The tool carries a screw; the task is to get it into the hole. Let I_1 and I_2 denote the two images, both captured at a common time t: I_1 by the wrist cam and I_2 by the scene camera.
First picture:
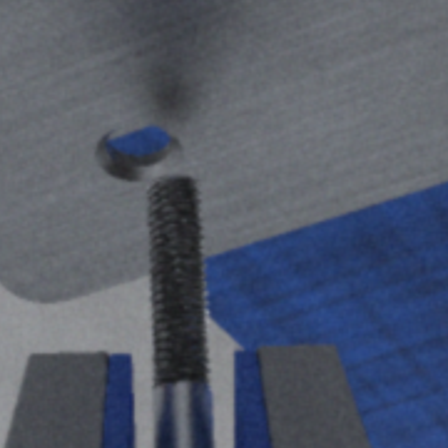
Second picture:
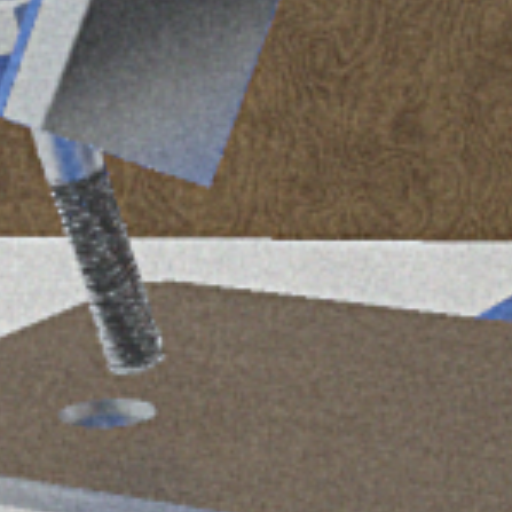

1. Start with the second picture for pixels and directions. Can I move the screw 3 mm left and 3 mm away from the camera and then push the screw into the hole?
No. Tilt the screw's tail end 14 deg right and 8 deg away from the camera, pivoting on its tip. Then make that move, and slide it straight in.
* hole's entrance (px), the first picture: (139, 154)
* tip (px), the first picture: (174, 184)
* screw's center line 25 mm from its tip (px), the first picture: (183, 430)
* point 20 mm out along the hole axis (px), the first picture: (139, 310)
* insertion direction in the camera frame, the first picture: [-0.03, -0.66, 0.75]
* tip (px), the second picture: (137, 361)
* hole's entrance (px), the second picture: (107, 413)
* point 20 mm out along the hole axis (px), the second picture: (95, 219)
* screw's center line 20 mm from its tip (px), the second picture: (79, 181)
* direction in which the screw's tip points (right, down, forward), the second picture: [0.30, 0.90, 0.31]
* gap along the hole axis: 6 mm
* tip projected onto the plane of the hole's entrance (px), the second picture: (140, 418)
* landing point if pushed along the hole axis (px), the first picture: (173, 142)
